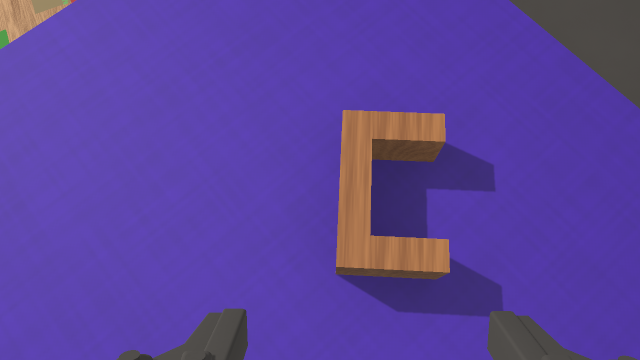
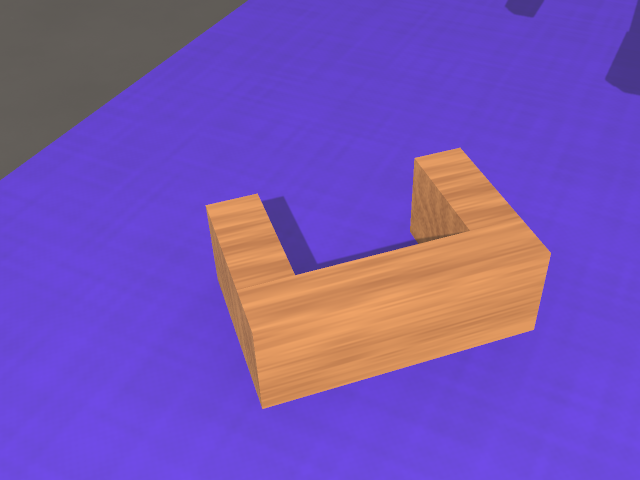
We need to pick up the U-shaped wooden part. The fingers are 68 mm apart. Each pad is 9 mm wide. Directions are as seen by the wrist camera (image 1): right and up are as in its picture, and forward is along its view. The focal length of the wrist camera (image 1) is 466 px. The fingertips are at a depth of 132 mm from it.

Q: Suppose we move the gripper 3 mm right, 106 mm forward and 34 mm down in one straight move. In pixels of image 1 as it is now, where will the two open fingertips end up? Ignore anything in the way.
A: [284, 329] and [418, 331]

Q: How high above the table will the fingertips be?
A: 13 mm

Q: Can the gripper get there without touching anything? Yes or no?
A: Yes
